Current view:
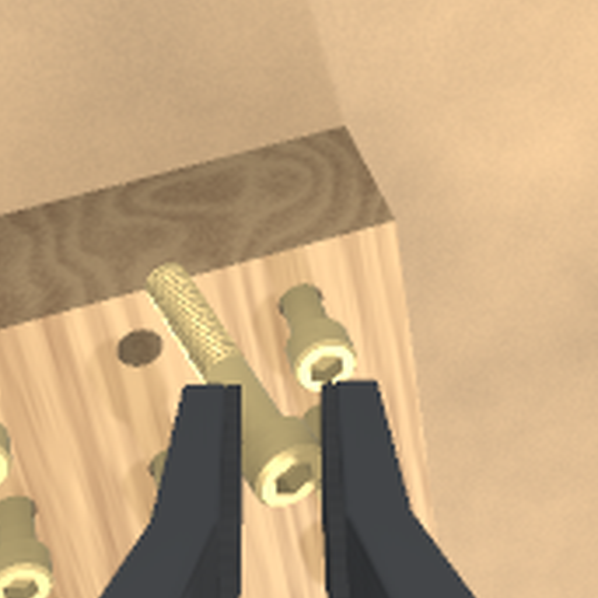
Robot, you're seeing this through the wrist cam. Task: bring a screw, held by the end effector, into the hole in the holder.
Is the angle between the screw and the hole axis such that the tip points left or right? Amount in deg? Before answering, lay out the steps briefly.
Tip at [165, 279]
30 mm back along its center line: [264, 433]
If it were straight, that would be at [207, 436]
The difference has a component of 57.4 px right
At about 8.7 px/mm, that's 57.4 / 8.7 = 6.6 mm
Its rear end leans asin(6.6 / 30) = 13° that way, so its tip points left
Answer: left, 13°
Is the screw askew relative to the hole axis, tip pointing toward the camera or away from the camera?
toward
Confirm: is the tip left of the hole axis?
no
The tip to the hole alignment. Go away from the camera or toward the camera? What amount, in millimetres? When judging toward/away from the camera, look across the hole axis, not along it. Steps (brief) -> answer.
Tip at [165, 279], hole at [139, 348]
Gap along the axis ≈ 9.9 mm
Pushed straight in, it lands at [153, 237]
Its miss has a component of 103.6 px toward the camera
Scale that way ≈ 5.54 px/mm
Offset = 103.6 / 5.54 = 18.7 mm
Answer: away, 18.7 mm
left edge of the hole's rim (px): [116, 354]
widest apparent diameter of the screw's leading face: 45 px
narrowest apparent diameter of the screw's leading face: 30 px
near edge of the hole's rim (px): [135, 330]
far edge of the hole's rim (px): [144, 365]
